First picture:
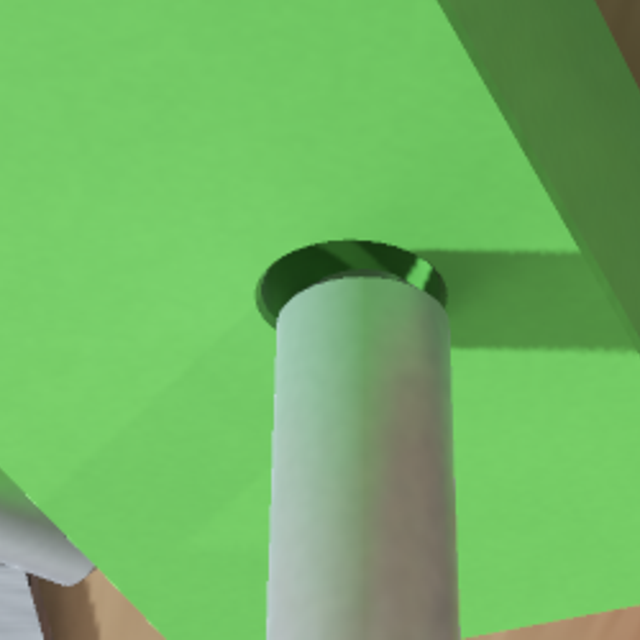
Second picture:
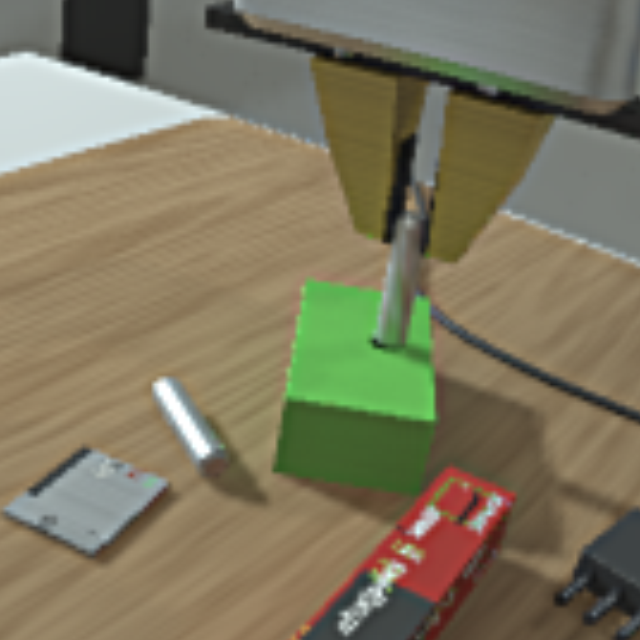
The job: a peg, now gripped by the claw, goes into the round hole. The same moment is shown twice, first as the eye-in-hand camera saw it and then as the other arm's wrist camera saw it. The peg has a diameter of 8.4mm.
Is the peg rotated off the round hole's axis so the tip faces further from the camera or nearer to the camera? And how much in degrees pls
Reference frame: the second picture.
0°

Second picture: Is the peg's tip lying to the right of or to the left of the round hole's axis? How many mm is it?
Right, 0.5 mm

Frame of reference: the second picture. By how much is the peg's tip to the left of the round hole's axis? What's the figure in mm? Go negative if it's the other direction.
-0.5
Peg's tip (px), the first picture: (363, 302)
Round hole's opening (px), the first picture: (351, 297)
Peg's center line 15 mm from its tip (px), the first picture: (363, 596)
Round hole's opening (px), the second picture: (387, 342)
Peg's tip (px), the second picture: (389, 343)
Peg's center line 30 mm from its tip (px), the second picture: (410, 236)
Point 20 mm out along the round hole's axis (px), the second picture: (401, 272)
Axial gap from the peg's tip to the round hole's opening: 0.2 mm
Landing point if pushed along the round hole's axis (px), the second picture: (389, 343)
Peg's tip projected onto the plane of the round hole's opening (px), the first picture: (363, 299)

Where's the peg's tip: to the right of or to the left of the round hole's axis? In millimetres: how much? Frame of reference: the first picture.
Right, 0.6 mm

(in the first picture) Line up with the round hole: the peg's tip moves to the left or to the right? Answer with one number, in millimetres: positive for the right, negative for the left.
-0.6
